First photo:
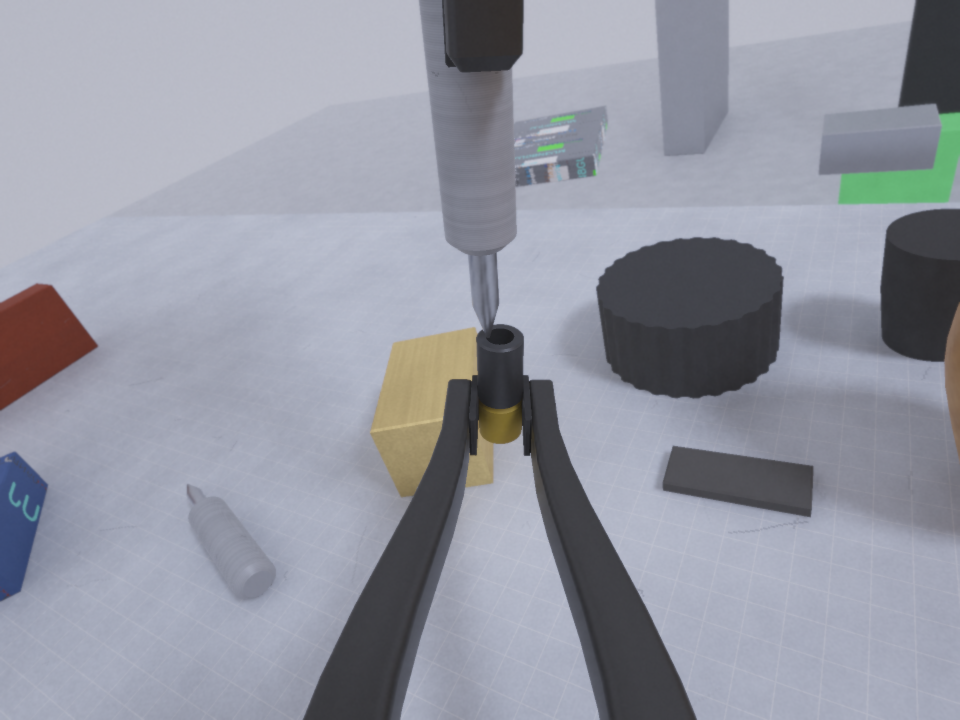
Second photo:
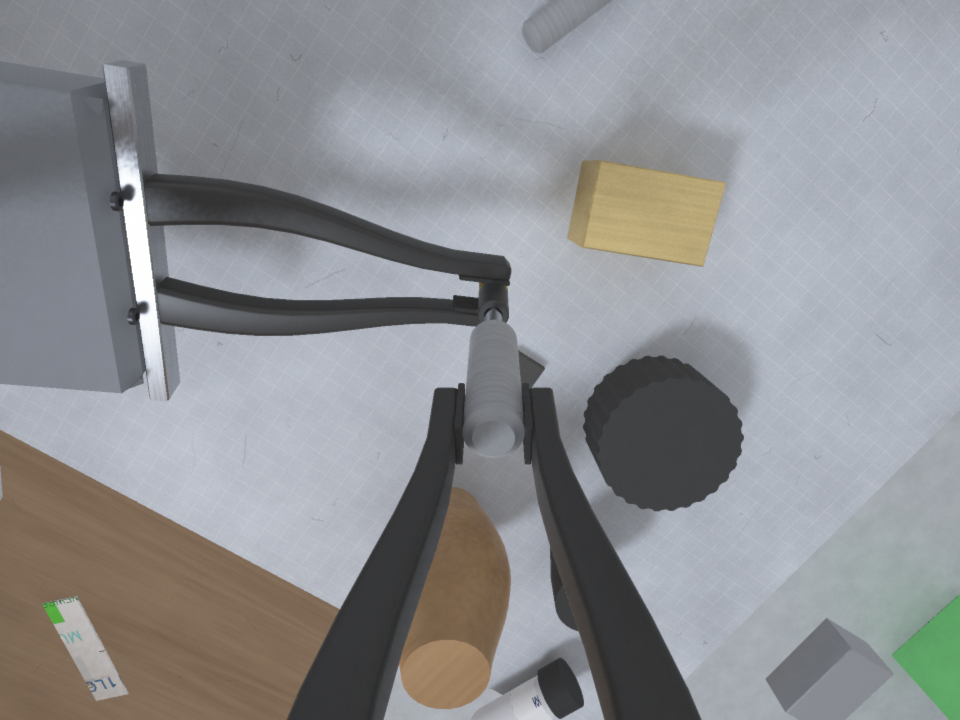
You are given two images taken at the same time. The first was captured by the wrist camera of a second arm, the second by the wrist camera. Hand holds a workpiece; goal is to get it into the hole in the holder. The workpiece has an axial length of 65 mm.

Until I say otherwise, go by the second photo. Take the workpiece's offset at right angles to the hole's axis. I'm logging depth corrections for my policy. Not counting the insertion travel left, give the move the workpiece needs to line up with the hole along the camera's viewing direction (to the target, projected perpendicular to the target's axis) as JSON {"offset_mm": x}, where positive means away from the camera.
{"offset_mm": 2}

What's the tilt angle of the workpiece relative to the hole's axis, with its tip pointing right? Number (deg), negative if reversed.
0.0

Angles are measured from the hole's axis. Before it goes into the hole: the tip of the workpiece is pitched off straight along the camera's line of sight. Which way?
Away from the lens
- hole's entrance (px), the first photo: (500, 336)
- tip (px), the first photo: (488, 336)
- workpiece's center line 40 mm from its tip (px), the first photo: (473, 124)
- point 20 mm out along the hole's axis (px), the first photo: (499, 242)
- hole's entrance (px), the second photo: (493, 315)
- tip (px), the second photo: (493, 308)
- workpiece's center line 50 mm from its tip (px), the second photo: (493, 398)
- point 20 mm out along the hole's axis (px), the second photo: (493, 348)
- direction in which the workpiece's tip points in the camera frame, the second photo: [0.00, -0.46, 0.89]
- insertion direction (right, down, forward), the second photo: [0.00, -0.50, 0.87]
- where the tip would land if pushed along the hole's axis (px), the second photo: (493, 308)
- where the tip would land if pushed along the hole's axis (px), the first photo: (488, 337)
